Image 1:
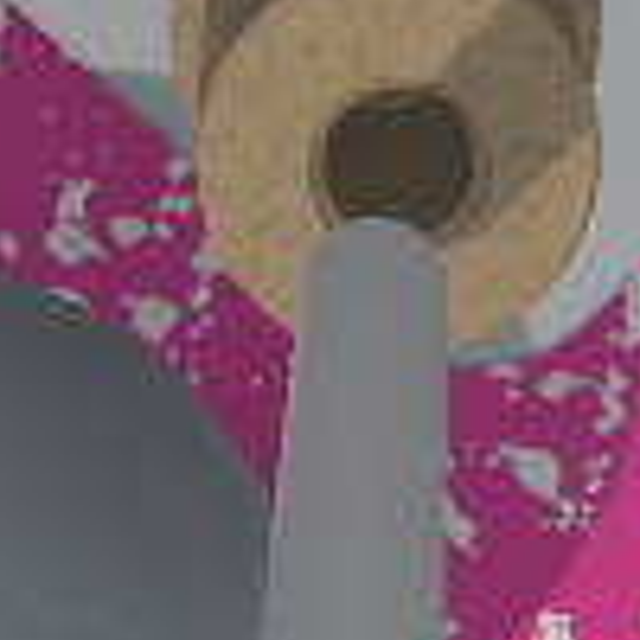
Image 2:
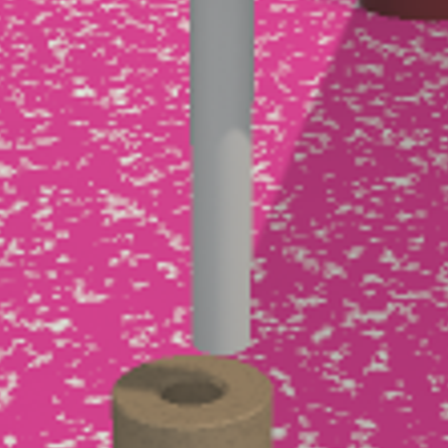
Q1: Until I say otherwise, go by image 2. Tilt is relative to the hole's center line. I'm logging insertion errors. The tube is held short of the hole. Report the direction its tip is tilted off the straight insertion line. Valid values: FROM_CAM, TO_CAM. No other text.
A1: FROM_CAM

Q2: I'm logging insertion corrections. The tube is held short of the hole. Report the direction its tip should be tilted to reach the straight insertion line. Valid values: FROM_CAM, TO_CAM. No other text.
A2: TO_CAM

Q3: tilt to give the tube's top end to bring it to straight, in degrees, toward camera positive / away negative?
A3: -3°

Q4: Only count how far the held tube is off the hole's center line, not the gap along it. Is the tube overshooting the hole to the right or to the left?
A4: right

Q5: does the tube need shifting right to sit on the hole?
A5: no

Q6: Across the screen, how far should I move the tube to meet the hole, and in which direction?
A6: 4.1 mm to the left
